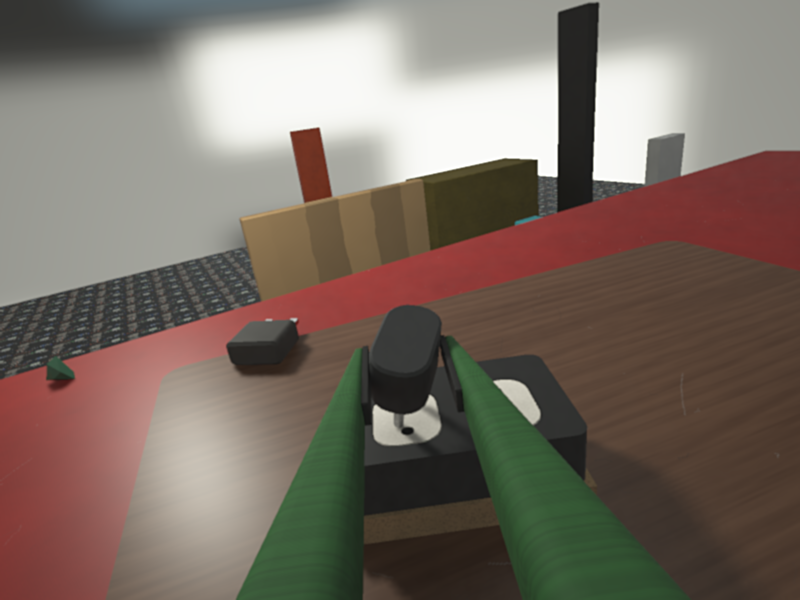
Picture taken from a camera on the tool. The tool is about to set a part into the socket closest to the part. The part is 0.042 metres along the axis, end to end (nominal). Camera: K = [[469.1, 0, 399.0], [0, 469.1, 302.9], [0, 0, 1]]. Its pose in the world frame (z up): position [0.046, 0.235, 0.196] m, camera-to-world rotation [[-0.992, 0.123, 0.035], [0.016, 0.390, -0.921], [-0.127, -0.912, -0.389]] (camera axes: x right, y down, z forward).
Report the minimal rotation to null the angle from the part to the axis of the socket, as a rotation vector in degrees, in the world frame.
[18, 7, 0]
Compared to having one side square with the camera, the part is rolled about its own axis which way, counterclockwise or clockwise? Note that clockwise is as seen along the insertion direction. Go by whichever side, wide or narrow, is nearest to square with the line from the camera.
clockwise
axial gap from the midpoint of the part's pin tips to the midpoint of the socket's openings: 3 mm
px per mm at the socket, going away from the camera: 1.4
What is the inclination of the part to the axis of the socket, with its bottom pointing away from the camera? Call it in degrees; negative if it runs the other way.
19
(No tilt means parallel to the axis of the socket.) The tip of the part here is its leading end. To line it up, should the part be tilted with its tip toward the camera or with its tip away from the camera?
Tilt it 19° with its tip toward the camera.
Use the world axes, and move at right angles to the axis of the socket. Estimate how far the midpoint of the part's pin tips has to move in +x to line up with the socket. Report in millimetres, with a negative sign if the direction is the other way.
0
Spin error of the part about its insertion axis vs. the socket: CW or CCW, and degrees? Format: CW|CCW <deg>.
CW 20
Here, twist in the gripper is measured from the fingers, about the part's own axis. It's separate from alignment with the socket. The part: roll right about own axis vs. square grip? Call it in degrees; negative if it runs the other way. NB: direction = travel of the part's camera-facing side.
-21
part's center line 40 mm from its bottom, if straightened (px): (392, 322)
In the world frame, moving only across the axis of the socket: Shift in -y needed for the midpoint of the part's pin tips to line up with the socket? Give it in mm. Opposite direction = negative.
-3
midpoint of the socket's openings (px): (405, 416)
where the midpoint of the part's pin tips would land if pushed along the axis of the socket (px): (405, 411)
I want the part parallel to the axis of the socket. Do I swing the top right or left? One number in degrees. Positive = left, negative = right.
6
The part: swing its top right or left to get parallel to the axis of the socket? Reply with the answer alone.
left
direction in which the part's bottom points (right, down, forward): [-0.01, 0.75, 0.66]
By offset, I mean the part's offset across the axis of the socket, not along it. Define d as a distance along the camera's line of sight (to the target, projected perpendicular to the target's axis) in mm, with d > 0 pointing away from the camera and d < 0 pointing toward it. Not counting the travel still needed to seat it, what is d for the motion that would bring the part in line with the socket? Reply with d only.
-3
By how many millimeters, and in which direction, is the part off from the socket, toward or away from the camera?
3 mm away from the camera
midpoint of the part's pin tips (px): (404, 405)
